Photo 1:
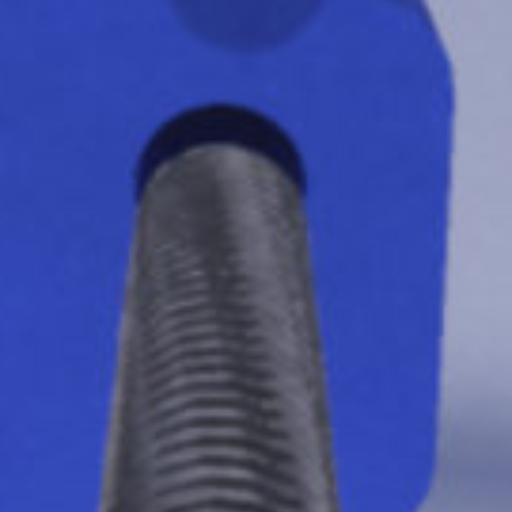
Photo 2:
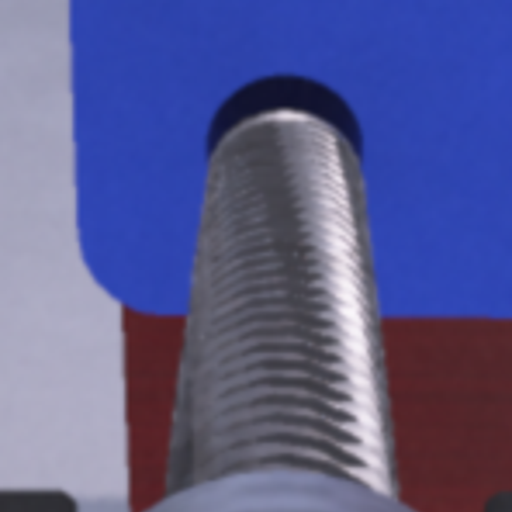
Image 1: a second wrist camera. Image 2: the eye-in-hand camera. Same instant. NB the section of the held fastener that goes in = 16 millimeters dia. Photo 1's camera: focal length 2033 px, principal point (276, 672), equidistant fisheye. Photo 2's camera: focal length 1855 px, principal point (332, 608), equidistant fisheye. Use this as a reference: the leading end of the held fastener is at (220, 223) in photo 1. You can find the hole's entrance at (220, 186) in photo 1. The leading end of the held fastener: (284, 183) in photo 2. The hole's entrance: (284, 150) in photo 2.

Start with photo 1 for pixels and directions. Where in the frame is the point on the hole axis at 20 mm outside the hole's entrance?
(219, 257)
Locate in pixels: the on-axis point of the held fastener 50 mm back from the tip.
(219, 459)
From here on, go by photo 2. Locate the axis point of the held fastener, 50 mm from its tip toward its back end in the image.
(282, 392)
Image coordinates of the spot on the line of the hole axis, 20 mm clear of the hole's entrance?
(284, 212)
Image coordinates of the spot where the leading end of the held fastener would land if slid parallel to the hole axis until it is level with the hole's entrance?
(284, 150)
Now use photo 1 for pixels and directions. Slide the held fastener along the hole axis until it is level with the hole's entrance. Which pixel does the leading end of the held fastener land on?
(220, 186)
